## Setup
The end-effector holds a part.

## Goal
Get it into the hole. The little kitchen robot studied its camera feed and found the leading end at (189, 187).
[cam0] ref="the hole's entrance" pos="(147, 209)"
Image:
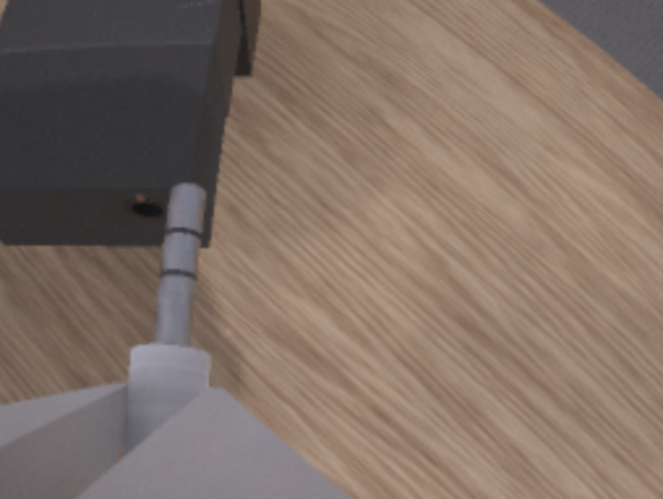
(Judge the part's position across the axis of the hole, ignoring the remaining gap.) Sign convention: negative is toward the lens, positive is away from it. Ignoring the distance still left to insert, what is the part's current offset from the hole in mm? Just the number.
-22.1
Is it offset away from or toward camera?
Toward
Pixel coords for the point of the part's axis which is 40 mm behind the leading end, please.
(166, 413)
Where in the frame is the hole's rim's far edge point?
(147, 216)
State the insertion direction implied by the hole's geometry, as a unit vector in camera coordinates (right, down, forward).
[0.02, -0.98, 0.22]
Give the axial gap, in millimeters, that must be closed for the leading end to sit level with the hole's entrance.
4.6 mm
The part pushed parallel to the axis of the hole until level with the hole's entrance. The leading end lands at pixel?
(192, 165)
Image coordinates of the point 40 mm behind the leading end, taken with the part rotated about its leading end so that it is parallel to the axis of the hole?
(165, 413)
